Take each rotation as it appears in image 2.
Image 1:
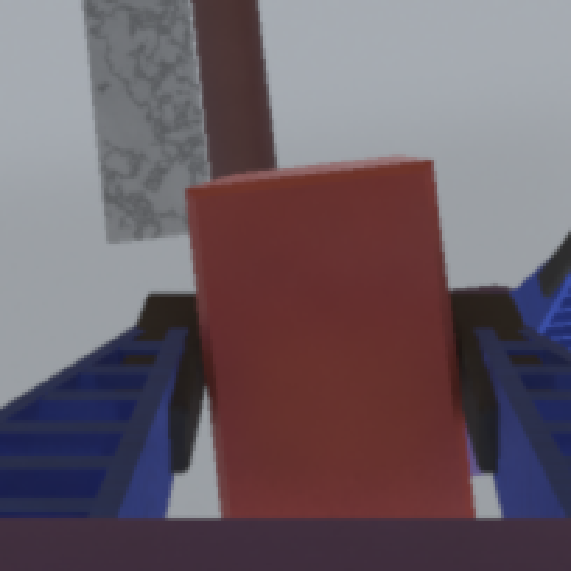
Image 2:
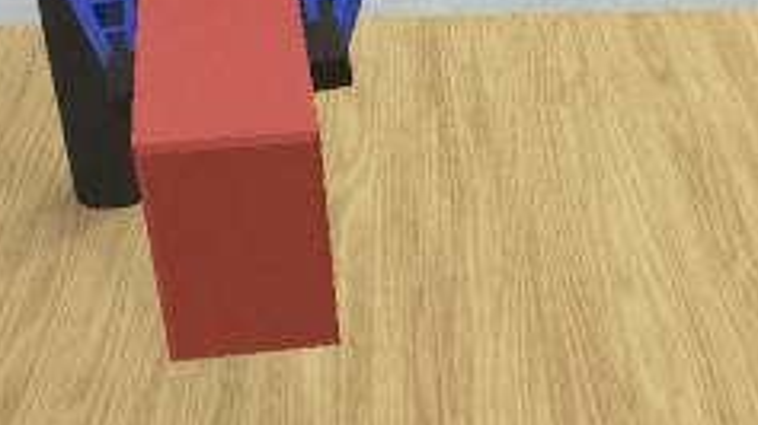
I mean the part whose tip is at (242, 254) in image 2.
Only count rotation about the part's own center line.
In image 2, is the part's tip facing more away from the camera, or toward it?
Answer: Toward
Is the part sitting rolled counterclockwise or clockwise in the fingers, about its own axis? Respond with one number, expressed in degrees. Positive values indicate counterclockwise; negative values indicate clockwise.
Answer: -6.7
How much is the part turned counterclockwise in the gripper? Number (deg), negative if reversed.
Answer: -6.7
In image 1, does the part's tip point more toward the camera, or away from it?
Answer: Away
